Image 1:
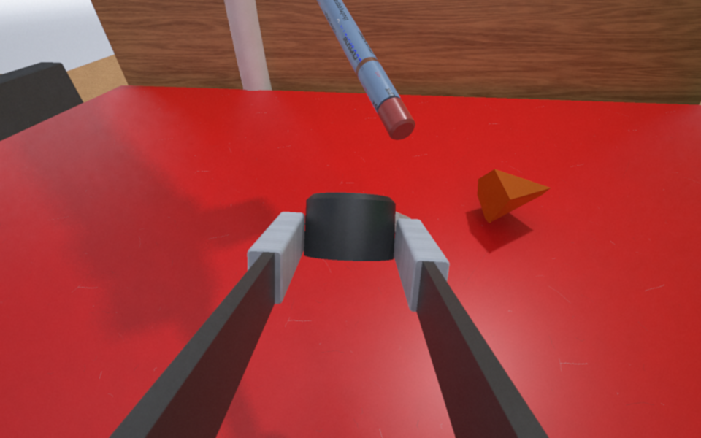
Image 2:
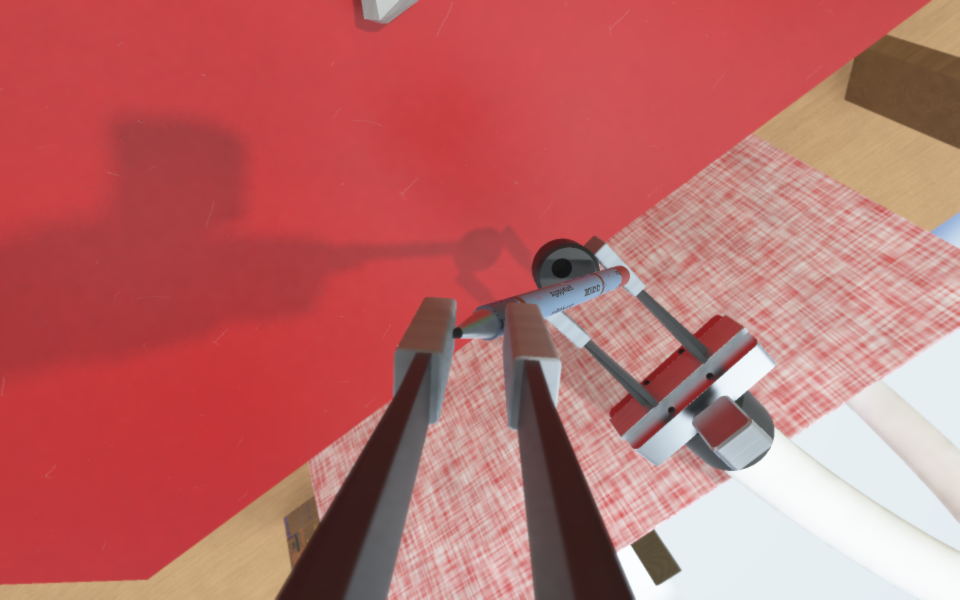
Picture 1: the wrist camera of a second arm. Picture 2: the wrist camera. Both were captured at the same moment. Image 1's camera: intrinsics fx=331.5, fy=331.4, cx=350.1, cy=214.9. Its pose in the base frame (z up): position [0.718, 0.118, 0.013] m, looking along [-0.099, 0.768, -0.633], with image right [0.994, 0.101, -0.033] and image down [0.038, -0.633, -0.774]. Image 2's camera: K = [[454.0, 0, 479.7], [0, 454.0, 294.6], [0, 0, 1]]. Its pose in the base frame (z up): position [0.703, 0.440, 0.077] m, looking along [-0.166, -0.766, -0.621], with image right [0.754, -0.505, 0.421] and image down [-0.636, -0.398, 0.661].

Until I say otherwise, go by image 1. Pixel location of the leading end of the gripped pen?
[403, 131]

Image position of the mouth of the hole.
[352, 198]

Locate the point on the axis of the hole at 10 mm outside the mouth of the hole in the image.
[353, 174]

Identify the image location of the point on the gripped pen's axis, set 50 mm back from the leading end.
[358, 51]

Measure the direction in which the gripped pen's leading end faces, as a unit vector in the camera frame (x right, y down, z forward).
[0.33, 0.82, -0.47]

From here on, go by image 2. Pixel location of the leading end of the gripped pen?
[620, 275]

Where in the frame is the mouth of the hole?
[561, 268]

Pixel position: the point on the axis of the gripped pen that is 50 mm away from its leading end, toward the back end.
[579, 289]

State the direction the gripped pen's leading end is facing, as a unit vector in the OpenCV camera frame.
[0.58, -0.15, 0.80]

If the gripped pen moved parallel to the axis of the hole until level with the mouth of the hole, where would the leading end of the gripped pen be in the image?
[607, 267]

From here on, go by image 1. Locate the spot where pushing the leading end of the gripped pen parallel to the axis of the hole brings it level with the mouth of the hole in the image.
[401, 195]

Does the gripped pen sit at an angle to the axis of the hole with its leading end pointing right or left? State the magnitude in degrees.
Right, 23.0°

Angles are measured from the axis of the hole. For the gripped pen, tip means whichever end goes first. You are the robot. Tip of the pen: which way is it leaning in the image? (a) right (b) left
a

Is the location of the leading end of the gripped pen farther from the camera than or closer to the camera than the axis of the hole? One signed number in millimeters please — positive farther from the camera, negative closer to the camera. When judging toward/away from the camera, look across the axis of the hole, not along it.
-16.8

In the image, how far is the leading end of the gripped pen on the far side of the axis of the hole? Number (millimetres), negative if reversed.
-16.8

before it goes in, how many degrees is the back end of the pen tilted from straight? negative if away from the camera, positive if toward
-26.5°

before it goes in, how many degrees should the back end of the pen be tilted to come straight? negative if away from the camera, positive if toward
+26.5°

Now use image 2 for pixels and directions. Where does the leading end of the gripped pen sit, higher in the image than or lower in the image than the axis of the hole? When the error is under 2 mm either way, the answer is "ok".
ok

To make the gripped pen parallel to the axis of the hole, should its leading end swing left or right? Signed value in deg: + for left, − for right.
34.4

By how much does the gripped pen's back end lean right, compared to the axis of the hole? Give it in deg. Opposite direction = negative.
-34.4
